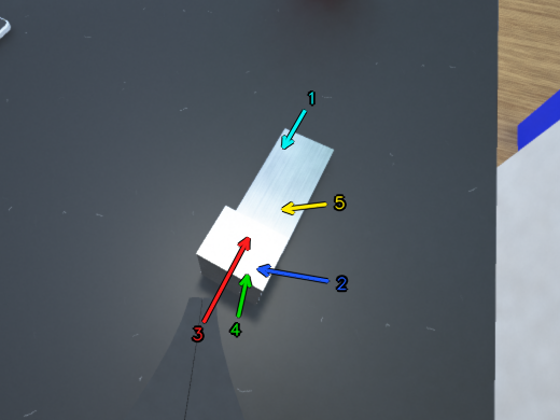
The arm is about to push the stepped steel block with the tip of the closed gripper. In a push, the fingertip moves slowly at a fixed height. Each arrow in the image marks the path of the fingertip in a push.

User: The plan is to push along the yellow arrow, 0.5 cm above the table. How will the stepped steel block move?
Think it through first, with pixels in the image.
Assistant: The push goes from (325, 204) to (283, 209).
In the image, it goes mostly left.
The center of mass is at (259, 227). Projected to the push's height, it's at (257, 234).
The push's line passes above the center of mass.
Pushing left, above the center of mass, turns it counterclockwise.
Answer: It slides, and turns counterclockwise by about 15° (seen from above).
